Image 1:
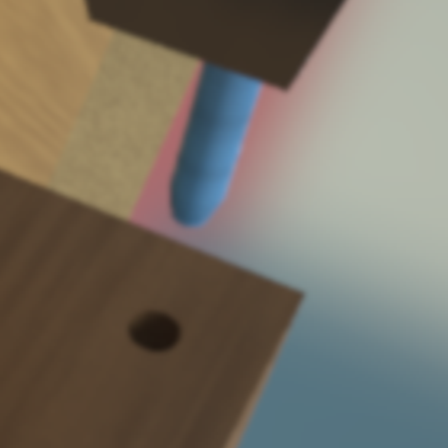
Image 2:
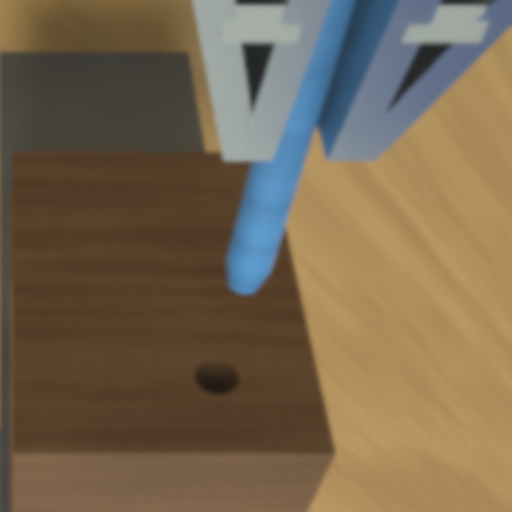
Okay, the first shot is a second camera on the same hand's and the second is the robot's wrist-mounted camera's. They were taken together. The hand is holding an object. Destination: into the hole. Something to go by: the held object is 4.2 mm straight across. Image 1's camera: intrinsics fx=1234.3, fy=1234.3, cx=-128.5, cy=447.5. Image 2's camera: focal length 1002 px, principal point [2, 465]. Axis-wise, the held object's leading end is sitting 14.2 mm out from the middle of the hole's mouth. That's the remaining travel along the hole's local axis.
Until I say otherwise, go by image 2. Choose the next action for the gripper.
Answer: It's lined up and straight, so slide it straight in.
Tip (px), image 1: [189, 213]
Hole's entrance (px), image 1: [154, 330]
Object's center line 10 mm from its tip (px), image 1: [220, 112]
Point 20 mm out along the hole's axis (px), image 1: [206, 157]
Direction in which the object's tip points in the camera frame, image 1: [0.00, 0.55, 0.83]
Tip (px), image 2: [243, 282]
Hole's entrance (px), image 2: [216, 377]
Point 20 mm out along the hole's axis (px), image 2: [256, 236]
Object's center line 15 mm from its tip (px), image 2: [280, 152]
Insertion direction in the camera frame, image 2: [0.00, 0.55, 0.83]
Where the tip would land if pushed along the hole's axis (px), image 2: [216, 377]
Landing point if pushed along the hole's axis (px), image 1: [154, 330]
